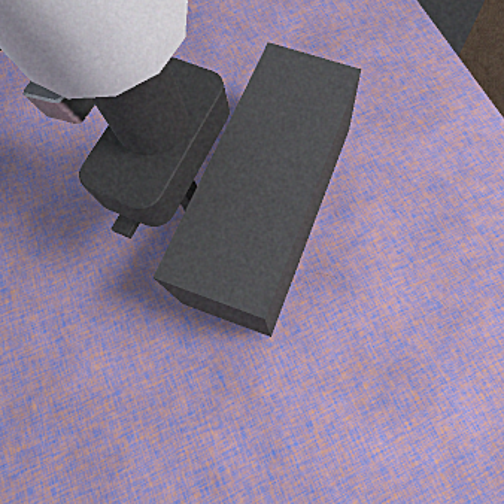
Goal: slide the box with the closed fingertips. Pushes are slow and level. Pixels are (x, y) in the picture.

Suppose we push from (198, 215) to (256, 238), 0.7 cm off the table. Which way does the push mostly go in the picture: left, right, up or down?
right

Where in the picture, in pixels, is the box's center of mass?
(269, 189)

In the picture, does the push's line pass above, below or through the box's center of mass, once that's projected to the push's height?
Below it

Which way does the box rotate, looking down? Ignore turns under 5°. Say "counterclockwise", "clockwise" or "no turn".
counterclockwise
